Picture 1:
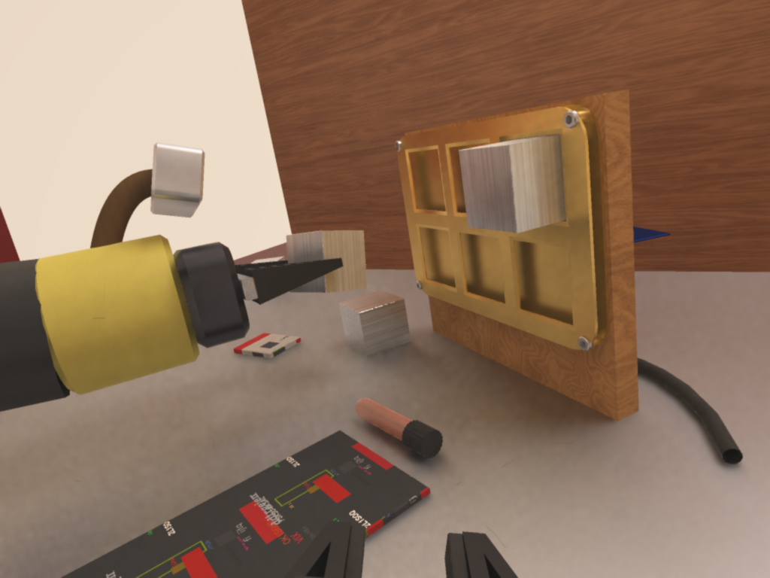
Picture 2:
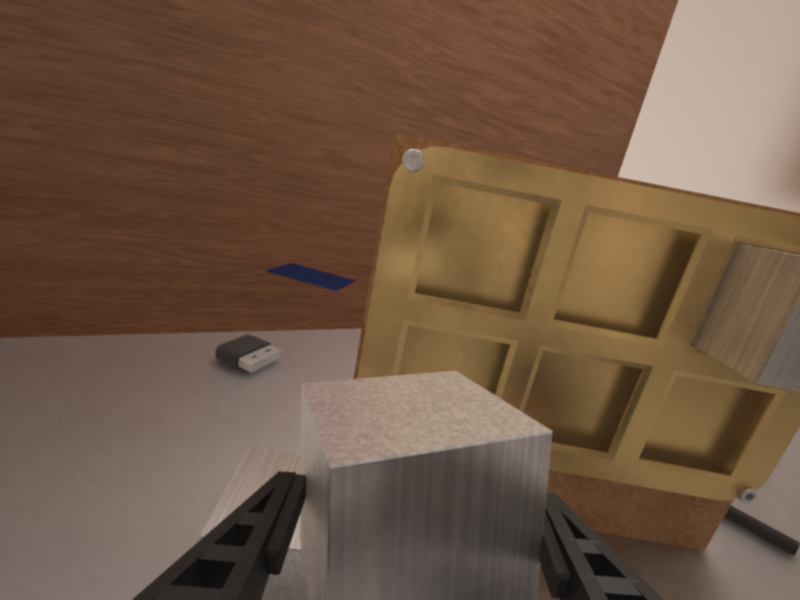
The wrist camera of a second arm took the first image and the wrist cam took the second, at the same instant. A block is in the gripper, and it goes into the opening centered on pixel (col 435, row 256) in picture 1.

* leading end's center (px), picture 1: (346, 260)
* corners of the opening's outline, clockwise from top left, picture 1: (417, 226), (447, 231), (454, 288), (425, 279)
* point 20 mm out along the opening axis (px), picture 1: (408, 264)
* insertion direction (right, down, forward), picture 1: [0.89, -0.26, 0.38]
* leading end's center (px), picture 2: (381, 452)
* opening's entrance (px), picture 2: (448, 381)
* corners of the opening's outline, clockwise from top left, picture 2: (408, 325), (511, 345), (485, 432), (389, 415)
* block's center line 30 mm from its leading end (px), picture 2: (441, 550)
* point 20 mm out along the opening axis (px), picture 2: (453, 414)
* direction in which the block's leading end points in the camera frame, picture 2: [-0.35, -0.13, 0.93]
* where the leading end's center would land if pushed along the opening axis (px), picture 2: (393, 352)
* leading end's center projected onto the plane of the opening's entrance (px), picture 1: (417, 242)

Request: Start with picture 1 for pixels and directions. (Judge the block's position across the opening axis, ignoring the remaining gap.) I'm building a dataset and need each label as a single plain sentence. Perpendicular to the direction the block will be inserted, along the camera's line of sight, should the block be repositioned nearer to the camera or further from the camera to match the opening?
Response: It should be repositioned nearer to the camera.

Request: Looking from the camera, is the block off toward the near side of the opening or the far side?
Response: Far side

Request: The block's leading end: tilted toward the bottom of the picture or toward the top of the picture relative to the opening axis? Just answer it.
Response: down

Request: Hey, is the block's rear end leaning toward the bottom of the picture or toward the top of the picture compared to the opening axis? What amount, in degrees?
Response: up, 8°

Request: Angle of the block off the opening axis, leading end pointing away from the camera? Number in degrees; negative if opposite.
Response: 23

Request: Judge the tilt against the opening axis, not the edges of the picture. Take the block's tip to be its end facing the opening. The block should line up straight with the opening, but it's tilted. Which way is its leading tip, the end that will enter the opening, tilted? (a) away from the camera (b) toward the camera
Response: a

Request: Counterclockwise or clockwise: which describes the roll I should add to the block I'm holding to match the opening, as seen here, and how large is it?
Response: Clockwise, 7°.

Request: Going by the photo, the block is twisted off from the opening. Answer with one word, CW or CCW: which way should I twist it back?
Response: CW

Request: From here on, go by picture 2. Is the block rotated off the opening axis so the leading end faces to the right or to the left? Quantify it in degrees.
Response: left, 23°

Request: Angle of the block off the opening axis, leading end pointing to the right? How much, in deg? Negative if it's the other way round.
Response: -23
